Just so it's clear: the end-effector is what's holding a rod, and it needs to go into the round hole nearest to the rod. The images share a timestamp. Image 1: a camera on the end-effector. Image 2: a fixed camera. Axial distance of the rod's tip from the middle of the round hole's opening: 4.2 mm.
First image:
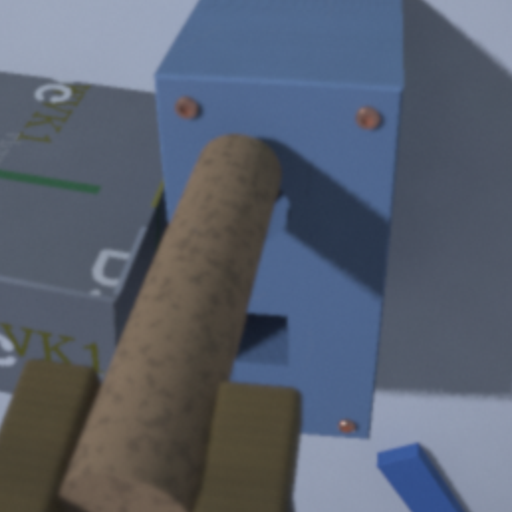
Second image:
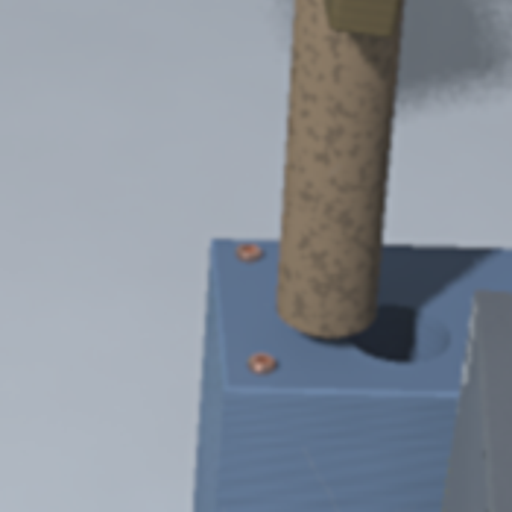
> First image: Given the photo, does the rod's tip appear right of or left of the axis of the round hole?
Left
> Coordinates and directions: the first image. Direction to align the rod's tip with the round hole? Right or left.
Right
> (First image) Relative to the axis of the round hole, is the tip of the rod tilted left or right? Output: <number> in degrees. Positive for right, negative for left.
+1
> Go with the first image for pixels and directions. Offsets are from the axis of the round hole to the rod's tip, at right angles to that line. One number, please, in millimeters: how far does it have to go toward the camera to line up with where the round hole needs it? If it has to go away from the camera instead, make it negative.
-10 mm
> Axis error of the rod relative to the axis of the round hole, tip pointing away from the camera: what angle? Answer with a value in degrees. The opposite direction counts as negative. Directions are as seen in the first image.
+1
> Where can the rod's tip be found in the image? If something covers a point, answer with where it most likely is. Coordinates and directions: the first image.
[239, 171]
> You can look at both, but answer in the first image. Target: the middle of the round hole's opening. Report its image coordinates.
[247, 210]
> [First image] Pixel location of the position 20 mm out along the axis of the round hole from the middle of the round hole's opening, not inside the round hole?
[228, 282]
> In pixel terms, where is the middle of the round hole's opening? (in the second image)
[397, 333]
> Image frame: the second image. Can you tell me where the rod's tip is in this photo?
[326, 308]
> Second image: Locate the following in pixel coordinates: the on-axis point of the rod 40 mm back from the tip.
[345, 55]
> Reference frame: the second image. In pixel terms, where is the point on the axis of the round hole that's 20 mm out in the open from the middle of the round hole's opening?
[412, 213]
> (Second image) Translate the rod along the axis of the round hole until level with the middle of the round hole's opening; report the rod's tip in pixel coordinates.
[323, 333]
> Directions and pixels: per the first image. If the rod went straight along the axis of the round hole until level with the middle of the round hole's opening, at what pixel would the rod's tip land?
[243, 158]
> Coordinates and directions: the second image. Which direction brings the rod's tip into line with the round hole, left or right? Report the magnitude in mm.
Right, 11 mm
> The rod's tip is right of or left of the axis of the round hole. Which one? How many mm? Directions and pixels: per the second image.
Left, 11 mm
